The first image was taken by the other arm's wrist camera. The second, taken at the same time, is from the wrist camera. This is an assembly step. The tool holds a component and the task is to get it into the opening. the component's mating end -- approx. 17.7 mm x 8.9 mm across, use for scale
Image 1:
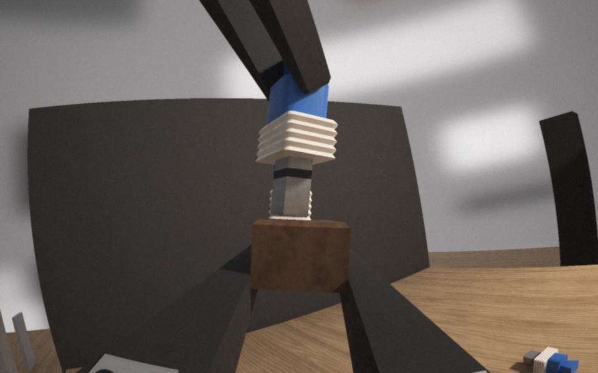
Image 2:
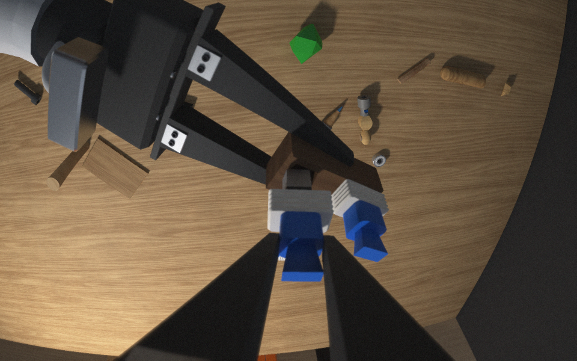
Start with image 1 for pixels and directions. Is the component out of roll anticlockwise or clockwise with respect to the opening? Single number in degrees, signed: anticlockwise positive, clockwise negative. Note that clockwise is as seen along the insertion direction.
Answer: 25
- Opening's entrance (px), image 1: (286, 220)
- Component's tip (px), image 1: (287, 215)
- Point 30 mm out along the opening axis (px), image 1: (290, 144)
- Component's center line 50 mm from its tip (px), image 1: (298, 92)
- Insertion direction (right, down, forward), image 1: [-0.04, 1.00, -0.09]
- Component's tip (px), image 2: (297, 174)
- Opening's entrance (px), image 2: (302, 174)
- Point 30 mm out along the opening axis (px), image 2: (305, 211)
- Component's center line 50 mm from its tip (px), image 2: (300, 245)
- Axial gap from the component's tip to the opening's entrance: 1.6 mm
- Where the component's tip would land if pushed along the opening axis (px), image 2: (297, 172)
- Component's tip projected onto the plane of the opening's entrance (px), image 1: (287, 220)
